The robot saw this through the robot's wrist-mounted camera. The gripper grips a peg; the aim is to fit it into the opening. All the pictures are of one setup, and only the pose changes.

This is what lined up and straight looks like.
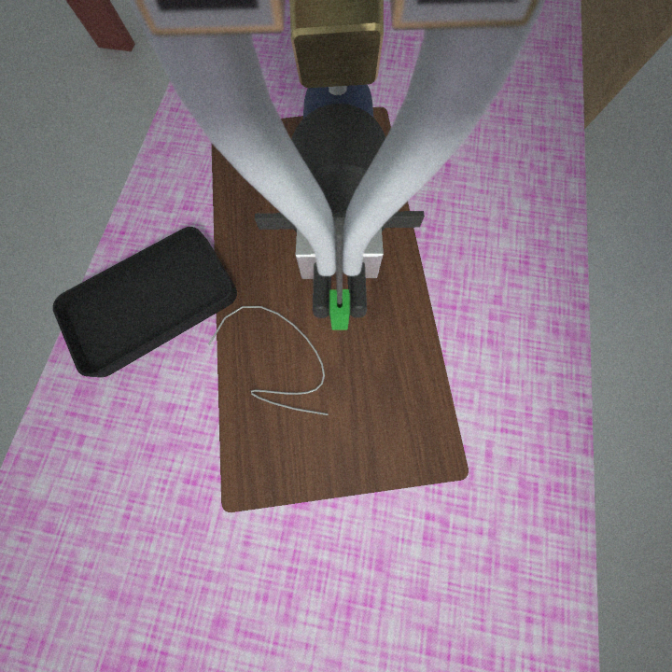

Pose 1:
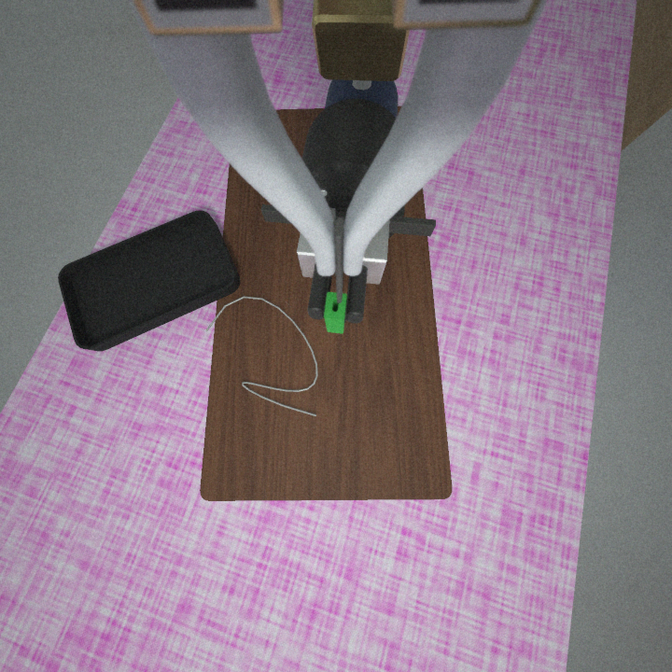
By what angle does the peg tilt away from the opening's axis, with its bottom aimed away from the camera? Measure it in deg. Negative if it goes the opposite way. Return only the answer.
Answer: 0
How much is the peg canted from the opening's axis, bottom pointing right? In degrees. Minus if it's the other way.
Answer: 0
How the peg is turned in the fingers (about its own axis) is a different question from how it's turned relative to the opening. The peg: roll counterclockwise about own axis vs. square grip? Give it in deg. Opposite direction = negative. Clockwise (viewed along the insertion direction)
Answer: -6
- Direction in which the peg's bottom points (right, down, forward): [0.02, 0.20, 0.98]
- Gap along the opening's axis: 2 mm

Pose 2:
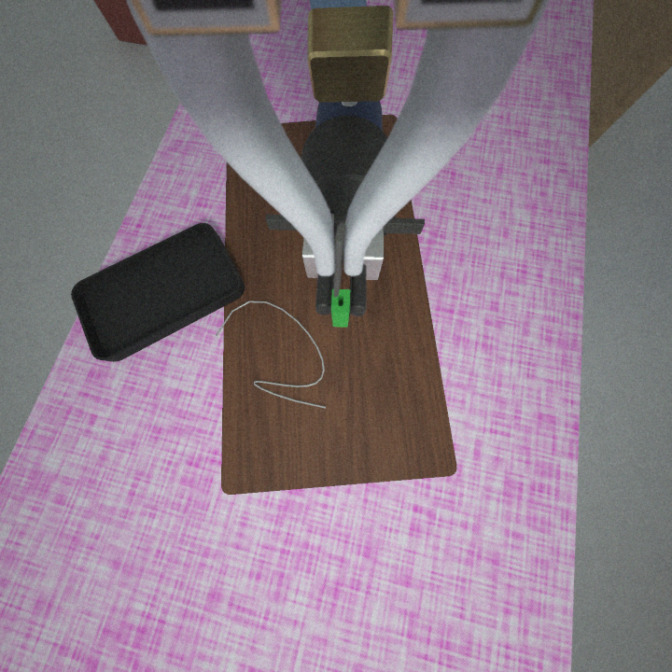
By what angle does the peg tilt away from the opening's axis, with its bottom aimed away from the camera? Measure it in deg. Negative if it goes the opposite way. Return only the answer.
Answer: 6
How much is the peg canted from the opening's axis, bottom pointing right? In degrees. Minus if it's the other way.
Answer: -2
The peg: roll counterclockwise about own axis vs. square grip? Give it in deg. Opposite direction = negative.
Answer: -12
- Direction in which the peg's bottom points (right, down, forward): [-0.02, 0.12, 0.99]
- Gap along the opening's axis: 19 mm

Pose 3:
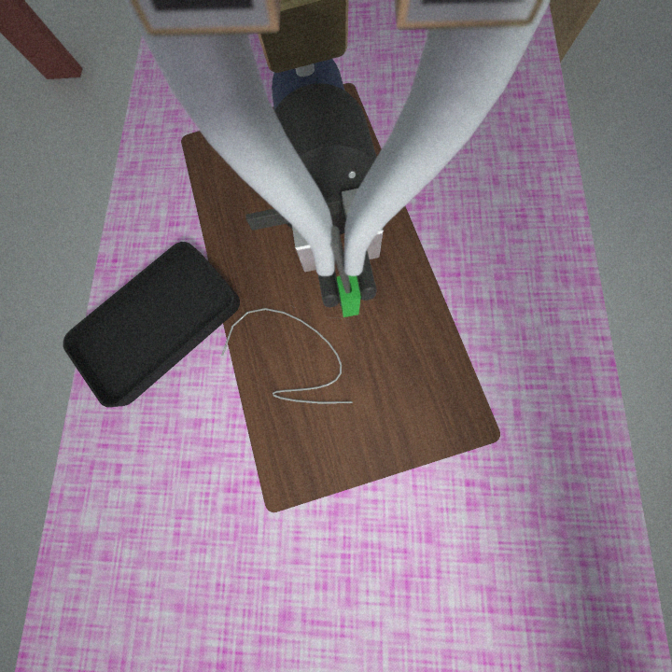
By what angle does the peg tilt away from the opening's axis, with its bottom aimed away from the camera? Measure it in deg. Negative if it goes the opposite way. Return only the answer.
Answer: 6
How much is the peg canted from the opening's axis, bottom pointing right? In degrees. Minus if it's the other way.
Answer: 3
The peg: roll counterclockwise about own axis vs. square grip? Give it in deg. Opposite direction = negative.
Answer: -1
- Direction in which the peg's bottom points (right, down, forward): [0.11, 0.07, 0.99]
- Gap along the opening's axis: 4 mm

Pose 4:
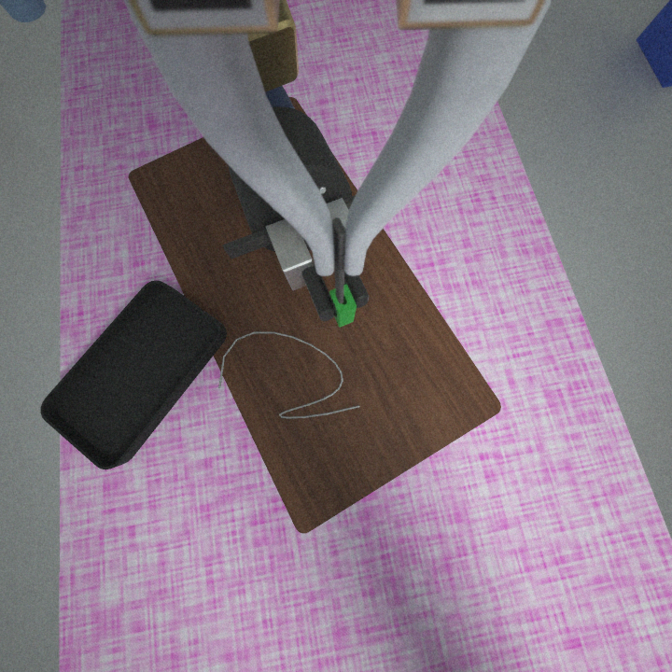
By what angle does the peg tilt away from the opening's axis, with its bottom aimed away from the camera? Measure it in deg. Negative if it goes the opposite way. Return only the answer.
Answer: -2
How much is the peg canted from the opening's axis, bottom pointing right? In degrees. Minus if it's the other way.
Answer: 0
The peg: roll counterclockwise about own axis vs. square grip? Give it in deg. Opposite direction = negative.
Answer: 22
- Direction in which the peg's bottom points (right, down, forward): [0.02, 0.22, 0.98]
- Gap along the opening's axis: 8 mm

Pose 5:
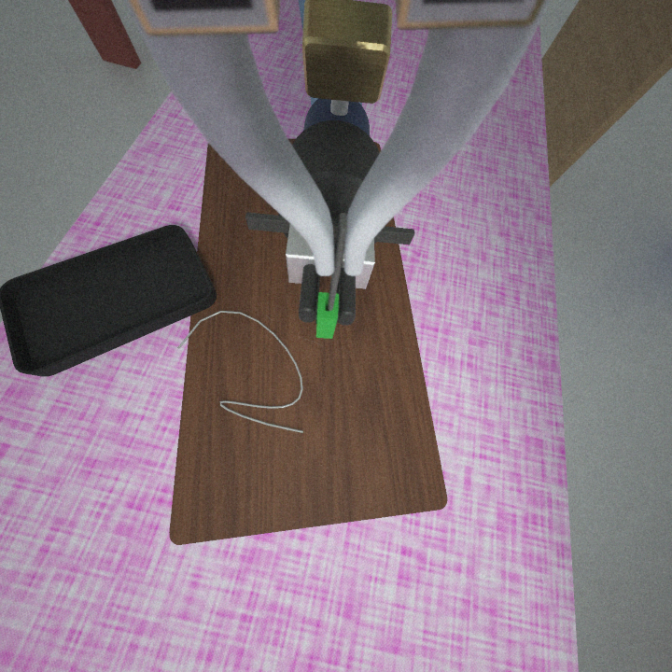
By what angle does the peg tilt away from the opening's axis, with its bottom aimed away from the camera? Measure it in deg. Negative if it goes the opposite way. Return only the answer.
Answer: 0
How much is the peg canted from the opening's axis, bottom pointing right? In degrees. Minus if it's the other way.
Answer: 0
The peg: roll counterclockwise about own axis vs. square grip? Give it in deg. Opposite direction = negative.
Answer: 1
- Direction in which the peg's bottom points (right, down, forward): [-0.09, 0.31, 0.95]
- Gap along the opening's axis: 1 mm

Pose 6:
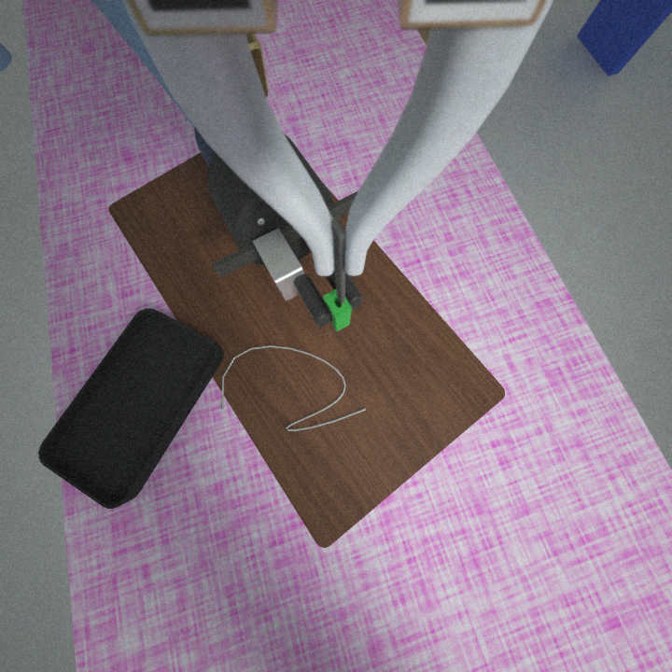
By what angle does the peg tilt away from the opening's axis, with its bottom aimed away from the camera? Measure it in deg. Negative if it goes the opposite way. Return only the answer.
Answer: 0
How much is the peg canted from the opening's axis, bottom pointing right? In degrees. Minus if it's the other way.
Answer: 1
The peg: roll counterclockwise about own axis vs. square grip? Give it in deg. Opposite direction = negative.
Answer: 26
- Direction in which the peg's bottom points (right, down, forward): [0.03, 0.21, 0.98]
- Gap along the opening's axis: 10 mm

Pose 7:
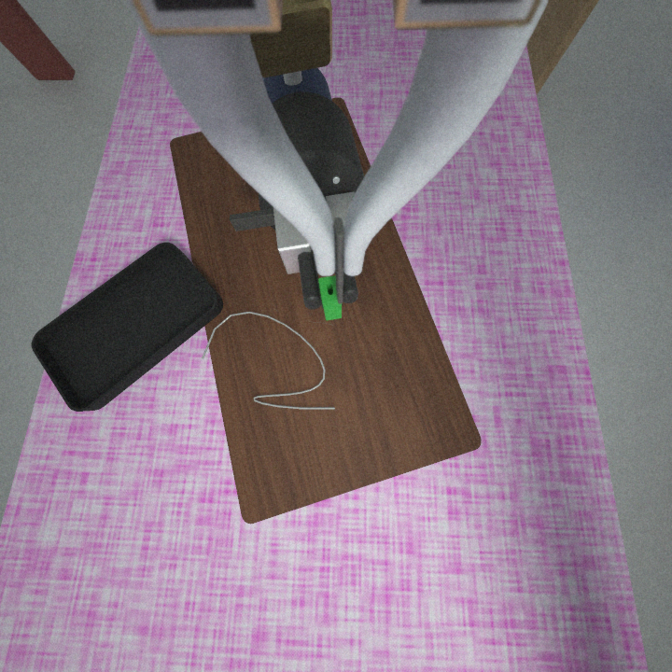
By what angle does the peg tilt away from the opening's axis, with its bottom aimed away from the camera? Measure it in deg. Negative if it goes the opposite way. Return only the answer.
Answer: 0
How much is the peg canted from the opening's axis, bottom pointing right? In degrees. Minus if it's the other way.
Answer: 0
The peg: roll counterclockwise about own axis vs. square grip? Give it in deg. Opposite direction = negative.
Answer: 10
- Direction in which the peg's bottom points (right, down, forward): [0.02, 0.22, 0.98]
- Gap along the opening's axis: 3 mm
